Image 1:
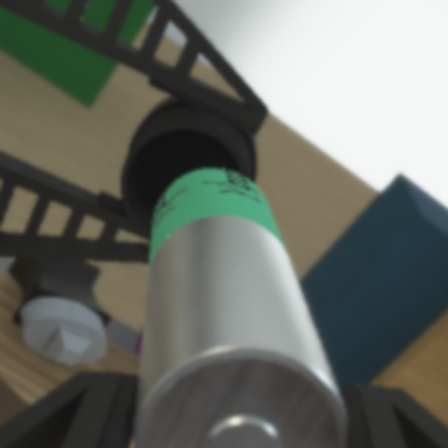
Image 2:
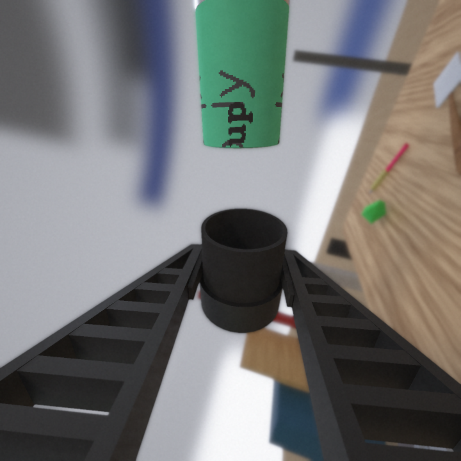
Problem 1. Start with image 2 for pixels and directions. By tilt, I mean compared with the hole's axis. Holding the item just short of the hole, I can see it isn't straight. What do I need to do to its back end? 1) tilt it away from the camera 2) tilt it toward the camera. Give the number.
2
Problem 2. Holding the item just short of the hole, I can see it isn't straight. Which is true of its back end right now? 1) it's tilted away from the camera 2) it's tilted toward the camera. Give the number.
1
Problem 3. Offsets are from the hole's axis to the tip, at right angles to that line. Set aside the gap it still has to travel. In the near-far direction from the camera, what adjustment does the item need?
Move it nearer the camera.
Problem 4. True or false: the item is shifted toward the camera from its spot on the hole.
False
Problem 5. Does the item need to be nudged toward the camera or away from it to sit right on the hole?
Toward it
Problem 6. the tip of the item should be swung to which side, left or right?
left
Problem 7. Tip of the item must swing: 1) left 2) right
1
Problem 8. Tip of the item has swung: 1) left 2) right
2
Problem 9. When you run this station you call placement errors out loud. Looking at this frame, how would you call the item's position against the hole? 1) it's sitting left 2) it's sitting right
1
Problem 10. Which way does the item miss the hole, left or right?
left
